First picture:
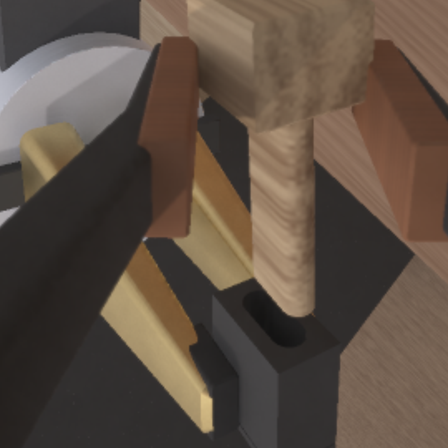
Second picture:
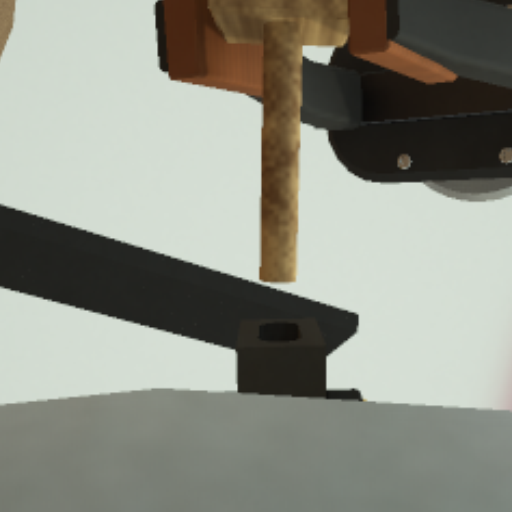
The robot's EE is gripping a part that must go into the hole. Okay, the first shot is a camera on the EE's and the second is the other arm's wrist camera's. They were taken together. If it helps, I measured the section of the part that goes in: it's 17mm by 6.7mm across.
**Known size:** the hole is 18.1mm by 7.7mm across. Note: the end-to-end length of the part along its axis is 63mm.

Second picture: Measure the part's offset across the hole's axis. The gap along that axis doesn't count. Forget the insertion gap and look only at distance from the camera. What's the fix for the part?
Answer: Move it toward the camera.
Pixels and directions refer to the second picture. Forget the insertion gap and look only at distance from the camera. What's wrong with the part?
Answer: Too far from the camera.
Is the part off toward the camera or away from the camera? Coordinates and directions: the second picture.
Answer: away from the camera
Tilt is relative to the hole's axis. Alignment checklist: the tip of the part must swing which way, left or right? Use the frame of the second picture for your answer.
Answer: right
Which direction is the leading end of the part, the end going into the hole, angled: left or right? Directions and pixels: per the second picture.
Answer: left
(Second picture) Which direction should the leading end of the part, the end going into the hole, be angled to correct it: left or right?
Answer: right
